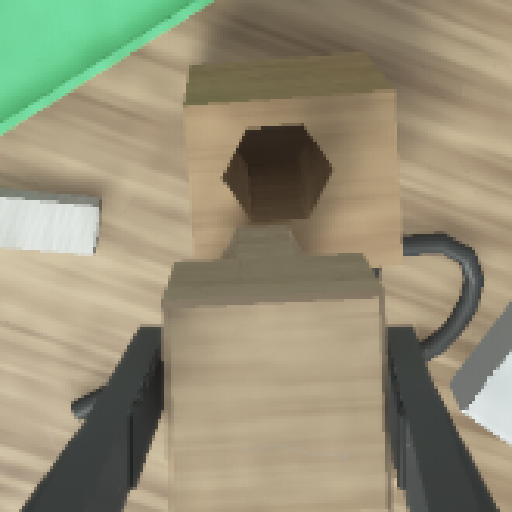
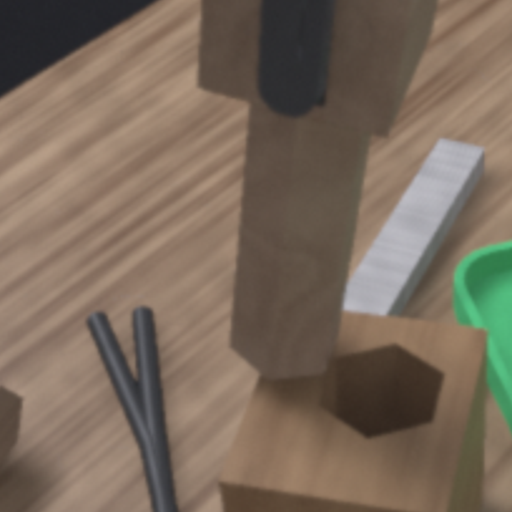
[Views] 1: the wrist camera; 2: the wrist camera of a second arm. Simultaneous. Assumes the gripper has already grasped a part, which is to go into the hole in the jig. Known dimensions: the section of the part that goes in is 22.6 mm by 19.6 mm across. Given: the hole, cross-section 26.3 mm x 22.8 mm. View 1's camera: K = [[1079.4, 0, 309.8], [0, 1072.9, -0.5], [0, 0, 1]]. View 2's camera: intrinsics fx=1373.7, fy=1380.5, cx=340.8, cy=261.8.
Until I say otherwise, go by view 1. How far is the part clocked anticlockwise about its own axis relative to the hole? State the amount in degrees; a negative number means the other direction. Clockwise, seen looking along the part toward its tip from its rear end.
-2.0
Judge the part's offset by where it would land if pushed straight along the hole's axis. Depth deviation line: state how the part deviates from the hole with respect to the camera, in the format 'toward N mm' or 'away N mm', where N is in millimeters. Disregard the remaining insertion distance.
away 20.6 mm
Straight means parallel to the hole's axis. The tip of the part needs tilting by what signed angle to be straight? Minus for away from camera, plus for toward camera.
+9.5°
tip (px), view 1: (263, 268)
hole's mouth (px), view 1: (277, 173)
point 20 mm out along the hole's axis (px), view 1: (282, 199)
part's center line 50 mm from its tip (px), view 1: (269, 324)
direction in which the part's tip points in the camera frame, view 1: [-0.07, 0.04, 1.00]
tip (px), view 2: (284, 340)
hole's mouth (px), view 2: (382, 389)
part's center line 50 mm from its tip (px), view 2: (308, 144)
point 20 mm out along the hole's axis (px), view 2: (379, 315)
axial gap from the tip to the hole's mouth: 4.8 mm
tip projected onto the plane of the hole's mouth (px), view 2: (286, 357)
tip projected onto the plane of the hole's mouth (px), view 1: (262, 261)
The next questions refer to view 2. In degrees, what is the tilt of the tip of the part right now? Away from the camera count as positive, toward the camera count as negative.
+2.6°
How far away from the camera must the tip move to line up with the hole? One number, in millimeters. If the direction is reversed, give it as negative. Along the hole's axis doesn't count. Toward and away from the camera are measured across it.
-10.8
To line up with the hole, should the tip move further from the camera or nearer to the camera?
nearer
